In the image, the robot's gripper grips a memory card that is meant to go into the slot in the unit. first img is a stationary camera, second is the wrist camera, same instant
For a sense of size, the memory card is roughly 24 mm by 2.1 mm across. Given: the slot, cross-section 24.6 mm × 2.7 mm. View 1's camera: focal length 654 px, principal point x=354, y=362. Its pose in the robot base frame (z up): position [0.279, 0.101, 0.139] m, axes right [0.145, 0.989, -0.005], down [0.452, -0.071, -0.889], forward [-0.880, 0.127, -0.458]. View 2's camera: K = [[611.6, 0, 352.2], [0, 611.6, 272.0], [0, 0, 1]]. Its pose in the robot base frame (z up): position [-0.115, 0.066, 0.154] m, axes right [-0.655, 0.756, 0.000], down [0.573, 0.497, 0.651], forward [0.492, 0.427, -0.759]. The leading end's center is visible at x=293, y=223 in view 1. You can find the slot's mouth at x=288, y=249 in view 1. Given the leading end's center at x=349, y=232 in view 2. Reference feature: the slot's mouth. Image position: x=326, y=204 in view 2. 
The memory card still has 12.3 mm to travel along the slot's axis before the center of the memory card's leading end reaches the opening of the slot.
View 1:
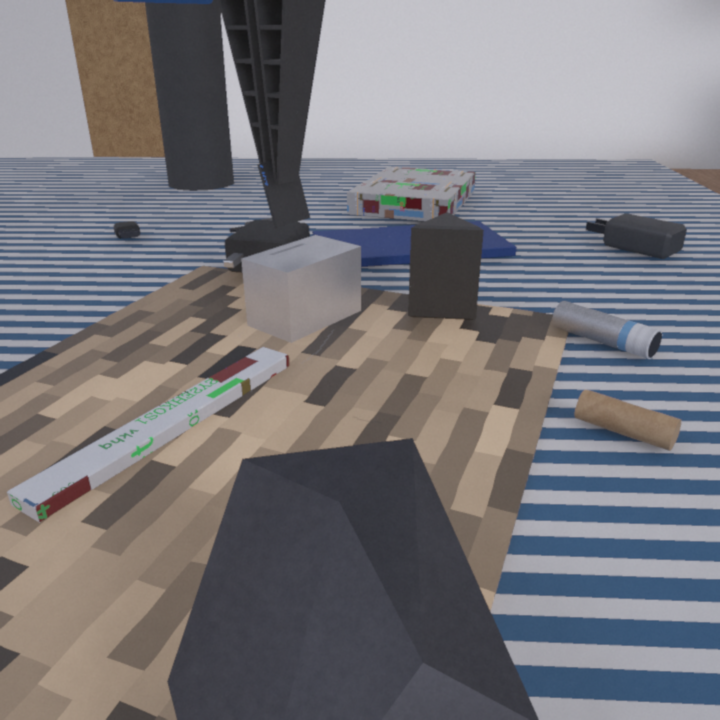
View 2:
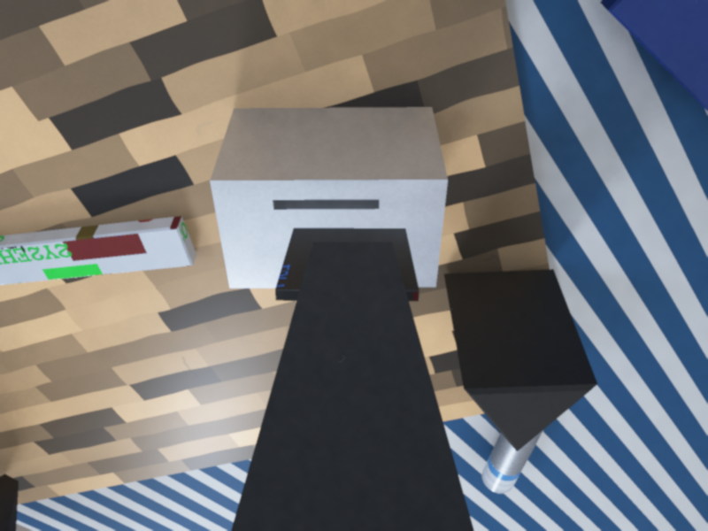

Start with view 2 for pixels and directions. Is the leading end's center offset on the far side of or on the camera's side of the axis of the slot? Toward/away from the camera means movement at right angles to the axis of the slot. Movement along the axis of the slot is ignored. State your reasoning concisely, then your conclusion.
View 2: leading end at x=349, y=232, slot at x=326, y=204
View 1: leading end at x=293, y=223, slot at x=288, y=249
Let g be the gap along the axis, d the offset away from view 2's camera, and s the offset to the right in view 2
s ≈ 5.4 mm
In view 2 it looks 5.6 mm out along the axis: 0.56 g + 0.82 d - 0.03 s = 5.6
In view 1 it looks 13.1 mm out along the axis: 0.95 g - 0.22 d + 0.19 s = 13.1
Solving: g = 12.4 mm, d = -1.4 mm
=> camera's side
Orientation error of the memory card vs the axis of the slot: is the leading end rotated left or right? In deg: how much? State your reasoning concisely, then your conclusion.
Leading end at x=349, y=232
10 mm back along its center line: x=348, y=248
If it were straight, that would be at x=349, y=262
The difference has a component of 1.1 px left
At about 4.97 px/mm, that's 1.1 / 4.97 = 0.2 mm
Its tail end leans asin(0.2 / 10) = 1° that way, so its leading end points right
=> right, 1 degree
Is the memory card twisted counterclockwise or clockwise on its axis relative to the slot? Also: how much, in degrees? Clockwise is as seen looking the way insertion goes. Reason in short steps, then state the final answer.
Across its leading end, its midline runs from x=293, y=232 to x=405, y=232
Matched to the slot, that would run from x=293, y=232 to x=405, y=232
So it's rolled about 0°
=> 0 degrees
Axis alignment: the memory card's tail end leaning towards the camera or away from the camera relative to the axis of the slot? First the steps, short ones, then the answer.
If it were straight, the memory card would be seen about 37° from end-on
It's seen about 19° from end-on
Its tail end leans 37 - 19 = 18° towards the camera, so its leading end points away from the camera
=> towards
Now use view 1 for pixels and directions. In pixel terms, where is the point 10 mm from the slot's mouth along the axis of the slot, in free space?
x=287, y=230
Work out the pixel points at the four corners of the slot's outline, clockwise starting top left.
x=268, y=254, x=302, y=243, x=306, y=244, x=272, y=255
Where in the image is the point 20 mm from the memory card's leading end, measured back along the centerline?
x=282, y=184
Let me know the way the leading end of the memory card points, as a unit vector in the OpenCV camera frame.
[0.24, 0.93, 0.27]
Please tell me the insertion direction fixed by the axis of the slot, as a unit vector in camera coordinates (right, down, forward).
[0.01, 0.89, 0.46]
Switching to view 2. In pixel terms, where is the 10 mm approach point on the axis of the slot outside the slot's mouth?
x=324, y=230
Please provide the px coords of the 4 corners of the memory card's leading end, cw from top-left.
x=293, y=227, x=405, y=228, x=405, y=237, x=294, y=236
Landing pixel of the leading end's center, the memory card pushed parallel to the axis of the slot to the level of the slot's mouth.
x=349, y=200
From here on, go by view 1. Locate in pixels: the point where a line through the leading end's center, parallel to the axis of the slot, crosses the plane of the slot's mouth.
x=294, y=246
